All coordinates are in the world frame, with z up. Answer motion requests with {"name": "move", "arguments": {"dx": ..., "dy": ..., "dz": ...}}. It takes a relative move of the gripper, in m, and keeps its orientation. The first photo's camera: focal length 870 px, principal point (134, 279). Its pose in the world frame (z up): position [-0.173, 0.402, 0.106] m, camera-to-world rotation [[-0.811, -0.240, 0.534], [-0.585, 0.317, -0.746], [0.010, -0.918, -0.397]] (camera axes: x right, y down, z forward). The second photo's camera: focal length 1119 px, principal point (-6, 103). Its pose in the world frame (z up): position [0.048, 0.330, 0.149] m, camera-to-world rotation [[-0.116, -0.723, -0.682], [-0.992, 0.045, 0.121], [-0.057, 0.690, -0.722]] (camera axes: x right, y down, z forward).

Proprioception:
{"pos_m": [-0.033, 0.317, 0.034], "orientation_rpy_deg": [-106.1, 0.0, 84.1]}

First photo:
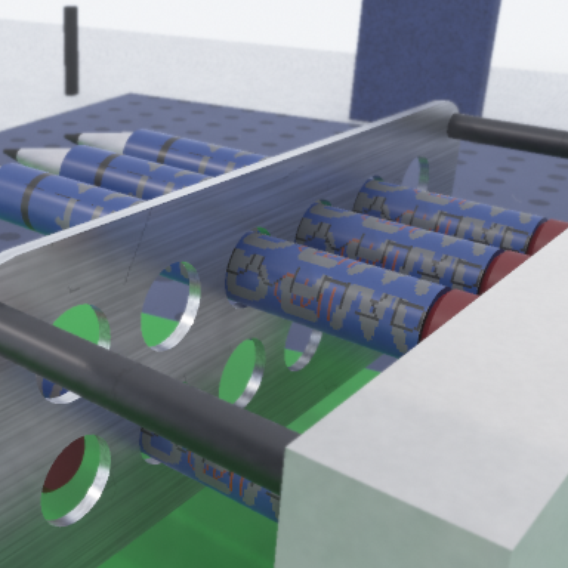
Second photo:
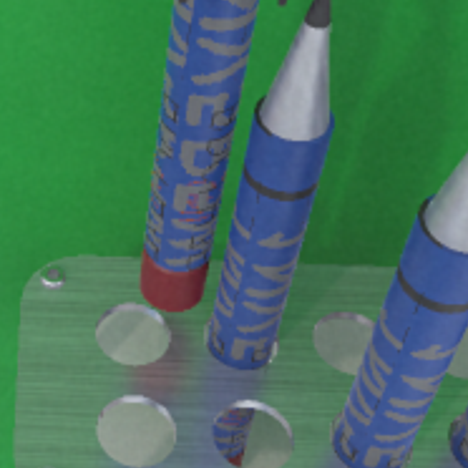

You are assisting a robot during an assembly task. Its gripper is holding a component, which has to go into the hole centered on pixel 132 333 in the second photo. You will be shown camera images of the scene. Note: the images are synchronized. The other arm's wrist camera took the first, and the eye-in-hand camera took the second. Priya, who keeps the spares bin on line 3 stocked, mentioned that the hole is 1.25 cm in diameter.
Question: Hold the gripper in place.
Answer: {"name": "move", "arguments": {"dx": 0.000, "dy": 0.000, "dz": 0.000}}
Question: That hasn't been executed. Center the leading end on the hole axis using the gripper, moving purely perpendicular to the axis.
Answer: {"name": "move", "arguments": {"dx": 0.001, "dy": 0.006, "dz": 0.004}}
